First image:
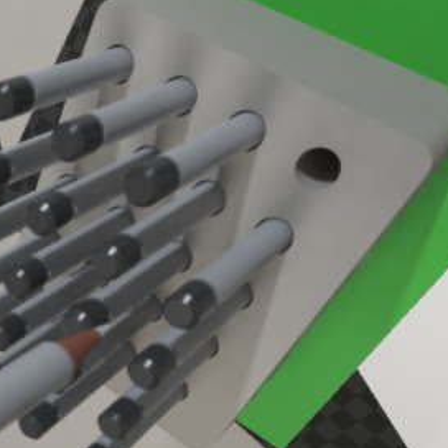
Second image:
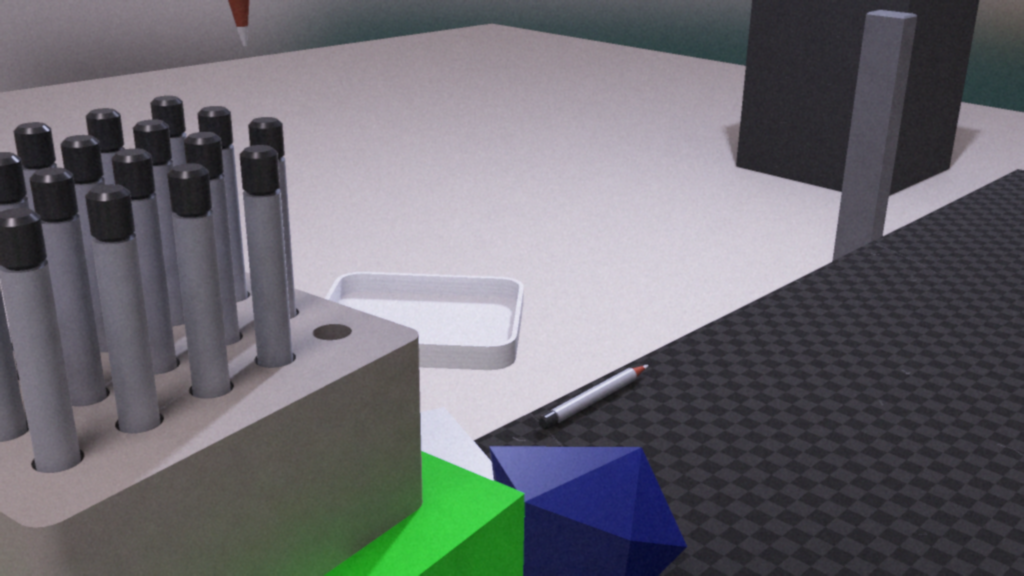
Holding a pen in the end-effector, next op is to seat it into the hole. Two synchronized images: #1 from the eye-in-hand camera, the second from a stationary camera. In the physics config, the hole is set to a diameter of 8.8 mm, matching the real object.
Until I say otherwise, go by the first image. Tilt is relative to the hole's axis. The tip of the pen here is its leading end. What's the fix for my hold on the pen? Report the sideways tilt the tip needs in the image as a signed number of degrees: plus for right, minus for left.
-3°
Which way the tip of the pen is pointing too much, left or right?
It points too much to the right.
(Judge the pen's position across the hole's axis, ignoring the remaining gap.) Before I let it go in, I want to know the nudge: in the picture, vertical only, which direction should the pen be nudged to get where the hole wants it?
Up
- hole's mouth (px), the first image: (317, 168)
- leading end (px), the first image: (108, 326)
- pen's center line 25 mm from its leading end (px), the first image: (12, 392)
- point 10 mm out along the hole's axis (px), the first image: (300, 181)
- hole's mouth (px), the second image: (332, 332)
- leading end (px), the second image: (244, 45)
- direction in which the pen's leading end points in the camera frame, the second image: [0.03, 0.92, 0.38]
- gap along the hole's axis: 64.7 mm
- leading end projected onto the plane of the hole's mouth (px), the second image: (269, 347)
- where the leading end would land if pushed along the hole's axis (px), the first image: (260, 213)
